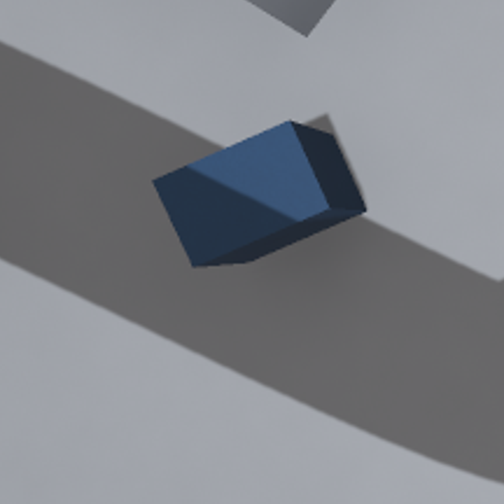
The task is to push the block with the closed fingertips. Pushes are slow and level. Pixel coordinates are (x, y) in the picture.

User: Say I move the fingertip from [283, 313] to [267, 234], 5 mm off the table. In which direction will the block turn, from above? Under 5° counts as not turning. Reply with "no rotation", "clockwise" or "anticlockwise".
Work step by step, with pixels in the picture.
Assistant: In the picture, it goes mostly up.
The center of mass is at [267, 196]. Projected to the push's height, it's at [284, 198].
The push's line passes left of the center of mass.
Pushing up, left of the center of mass, turns it clockwise.
Answer: clockwise
